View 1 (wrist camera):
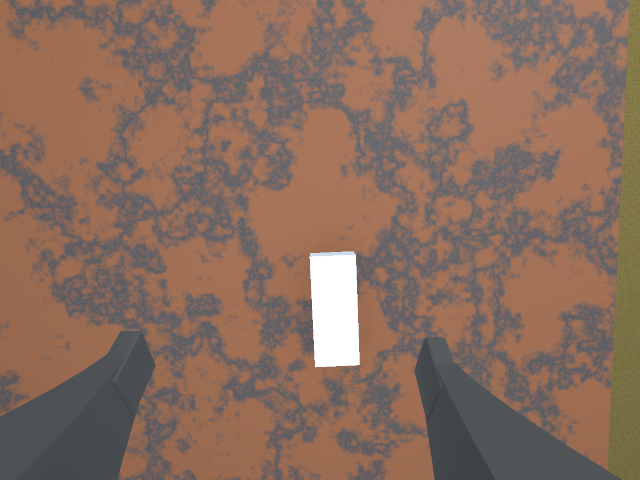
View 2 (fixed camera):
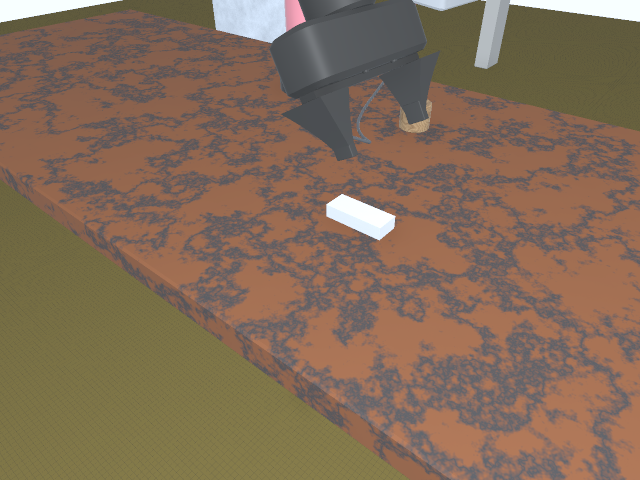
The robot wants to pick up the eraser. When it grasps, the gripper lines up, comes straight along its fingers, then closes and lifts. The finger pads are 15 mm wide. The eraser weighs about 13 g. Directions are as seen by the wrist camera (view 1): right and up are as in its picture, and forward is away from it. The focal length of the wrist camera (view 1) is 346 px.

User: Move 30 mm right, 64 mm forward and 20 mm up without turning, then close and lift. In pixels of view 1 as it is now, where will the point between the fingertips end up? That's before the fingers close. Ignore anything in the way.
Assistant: (356, 271)

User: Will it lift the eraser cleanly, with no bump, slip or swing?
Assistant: Yes

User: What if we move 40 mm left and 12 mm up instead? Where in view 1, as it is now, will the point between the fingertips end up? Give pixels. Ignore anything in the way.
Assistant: (161, 314)

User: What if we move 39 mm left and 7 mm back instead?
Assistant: (152, 359)
